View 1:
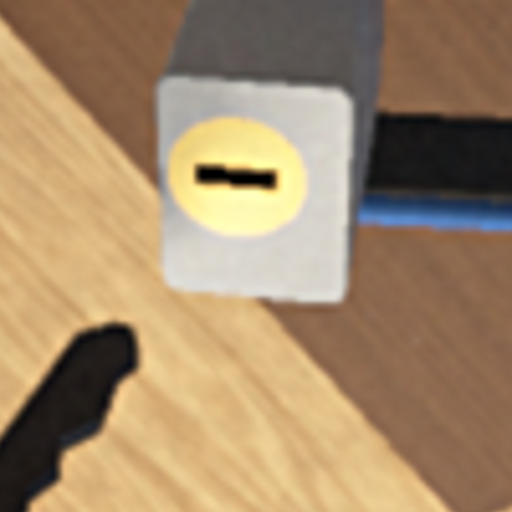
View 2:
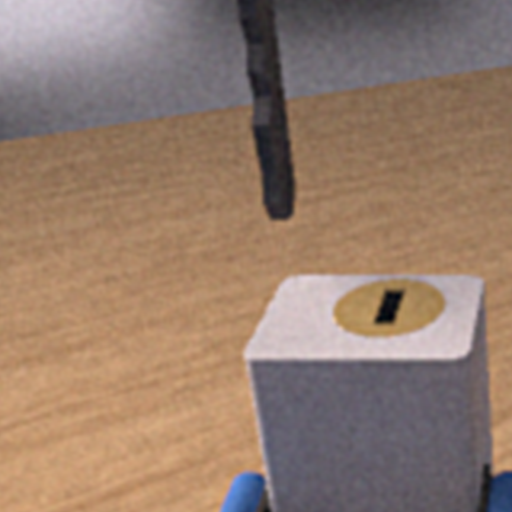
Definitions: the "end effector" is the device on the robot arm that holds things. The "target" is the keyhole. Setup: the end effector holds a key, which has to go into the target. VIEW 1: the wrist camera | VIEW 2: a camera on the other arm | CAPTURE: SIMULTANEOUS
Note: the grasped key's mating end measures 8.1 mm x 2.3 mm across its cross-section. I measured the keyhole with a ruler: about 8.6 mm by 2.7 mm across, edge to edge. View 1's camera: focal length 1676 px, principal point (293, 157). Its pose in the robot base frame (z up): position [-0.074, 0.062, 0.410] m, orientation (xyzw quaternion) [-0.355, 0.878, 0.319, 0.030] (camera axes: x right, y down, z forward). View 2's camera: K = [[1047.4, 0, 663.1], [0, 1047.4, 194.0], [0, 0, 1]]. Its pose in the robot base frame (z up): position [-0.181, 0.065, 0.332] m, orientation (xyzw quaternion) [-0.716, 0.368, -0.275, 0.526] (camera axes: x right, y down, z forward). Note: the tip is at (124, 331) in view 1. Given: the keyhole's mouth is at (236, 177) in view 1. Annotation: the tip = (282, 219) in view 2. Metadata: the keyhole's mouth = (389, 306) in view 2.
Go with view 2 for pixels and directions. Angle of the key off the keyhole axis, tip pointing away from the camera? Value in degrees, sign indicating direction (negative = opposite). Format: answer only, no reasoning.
-15
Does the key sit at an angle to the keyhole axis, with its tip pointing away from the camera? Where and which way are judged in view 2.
No
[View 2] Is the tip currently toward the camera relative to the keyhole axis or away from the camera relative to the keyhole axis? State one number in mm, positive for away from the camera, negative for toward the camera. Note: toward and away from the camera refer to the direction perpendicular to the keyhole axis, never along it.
14
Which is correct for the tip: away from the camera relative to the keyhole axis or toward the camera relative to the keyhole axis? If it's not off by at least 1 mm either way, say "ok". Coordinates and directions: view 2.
Away
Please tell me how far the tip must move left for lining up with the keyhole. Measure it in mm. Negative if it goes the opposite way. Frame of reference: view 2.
-12
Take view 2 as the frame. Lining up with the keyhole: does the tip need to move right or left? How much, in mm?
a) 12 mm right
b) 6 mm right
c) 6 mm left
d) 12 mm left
a
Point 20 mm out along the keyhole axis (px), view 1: (202, 299)
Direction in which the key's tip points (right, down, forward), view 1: [0.37, -0.56, 0.74]
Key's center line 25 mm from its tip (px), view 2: (257, 29)
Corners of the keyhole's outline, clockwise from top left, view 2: (385, 289), (406, 289), (394, 325), (372, 325)
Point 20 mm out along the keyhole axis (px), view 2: (375, 164)
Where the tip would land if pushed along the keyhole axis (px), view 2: (288, 265)
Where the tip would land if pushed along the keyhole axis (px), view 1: (138, 289)
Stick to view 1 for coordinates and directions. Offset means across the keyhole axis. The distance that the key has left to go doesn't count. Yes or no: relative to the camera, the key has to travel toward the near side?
Yes
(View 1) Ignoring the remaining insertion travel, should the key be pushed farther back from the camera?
No.
